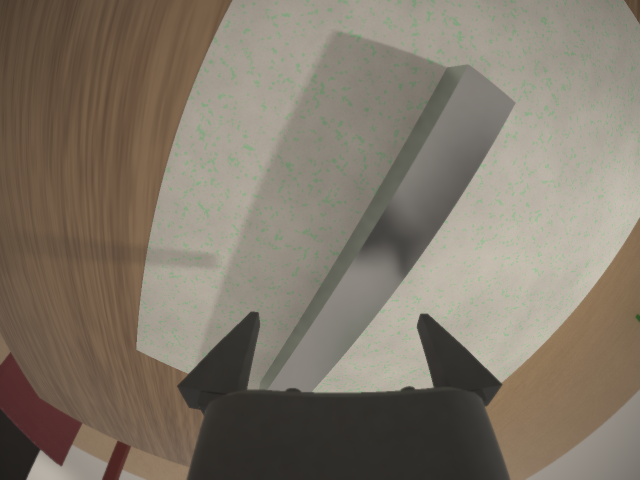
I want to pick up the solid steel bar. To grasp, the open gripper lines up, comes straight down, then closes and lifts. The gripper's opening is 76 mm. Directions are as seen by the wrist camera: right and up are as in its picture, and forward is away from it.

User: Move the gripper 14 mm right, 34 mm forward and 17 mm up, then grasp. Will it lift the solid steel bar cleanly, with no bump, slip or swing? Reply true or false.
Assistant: false

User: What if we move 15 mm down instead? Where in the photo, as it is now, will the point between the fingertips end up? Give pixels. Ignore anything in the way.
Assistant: (339, 350)

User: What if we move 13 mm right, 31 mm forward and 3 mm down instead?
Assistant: (359, 311)

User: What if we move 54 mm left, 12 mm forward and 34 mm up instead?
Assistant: (231, 247)

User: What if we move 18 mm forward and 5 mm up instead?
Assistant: (338, 301)

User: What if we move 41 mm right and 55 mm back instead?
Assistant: (478, 358)

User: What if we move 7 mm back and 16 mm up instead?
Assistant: (341, 288)

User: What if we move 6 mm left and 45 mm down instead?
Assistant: (327, 403)
